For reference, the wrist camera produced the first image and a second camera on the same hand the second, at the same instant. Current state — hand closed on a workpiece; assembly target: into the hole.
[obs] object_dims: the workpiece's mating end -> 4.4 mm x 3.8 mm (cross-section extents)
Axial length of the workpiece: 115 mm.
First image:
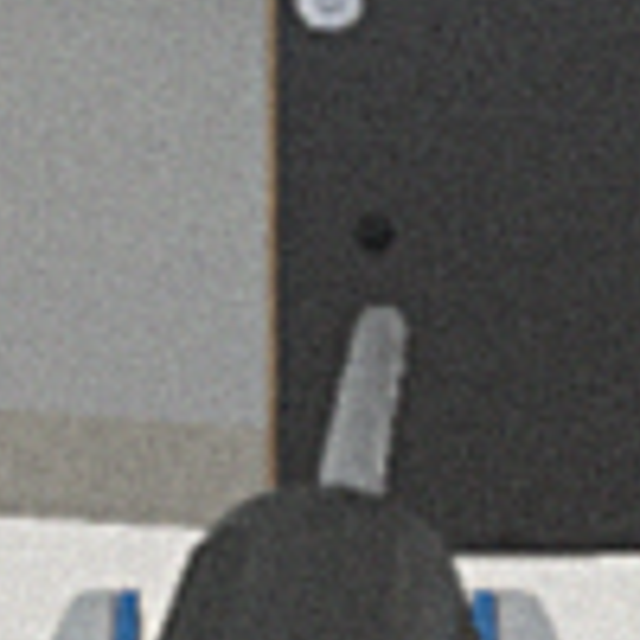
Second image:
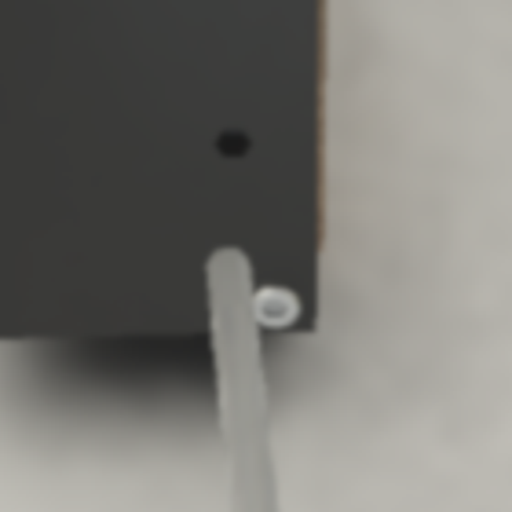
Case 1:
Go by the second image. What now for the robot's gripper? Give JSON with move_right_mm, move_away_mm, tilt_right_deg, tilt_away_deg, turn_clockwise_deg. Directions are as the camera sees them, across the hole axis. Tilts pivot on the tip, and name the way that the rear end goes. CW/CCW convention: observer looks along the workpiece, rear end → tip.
{"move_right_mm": 0.1, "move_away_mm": 2.3, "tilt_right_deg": -5, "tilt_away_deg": 1, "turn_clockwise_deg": 0}
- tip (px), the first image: (381, 326)
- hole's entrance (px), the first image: (374, 232)
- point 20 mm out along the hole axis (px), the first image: (380, 280)
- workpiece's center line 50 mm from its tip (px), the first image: (342, 518)
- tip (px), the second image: (227, 262)
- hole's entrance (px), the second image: (233, 143)
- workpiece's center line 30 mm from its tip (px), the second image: (248, 450)
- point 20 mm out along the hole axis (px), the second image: (229, 238)
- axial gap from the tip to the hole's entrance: 28 mm
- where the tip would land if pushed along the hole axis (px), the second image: (233, 127)
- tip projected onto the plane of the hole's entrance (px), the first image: (373, 254)
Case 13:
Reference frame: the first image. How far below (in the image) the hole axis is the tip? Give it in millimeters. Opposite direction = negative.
2
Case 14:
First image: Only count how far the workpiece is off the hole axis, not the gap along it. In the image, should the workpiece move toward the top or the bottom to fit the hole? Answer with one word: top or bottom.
top
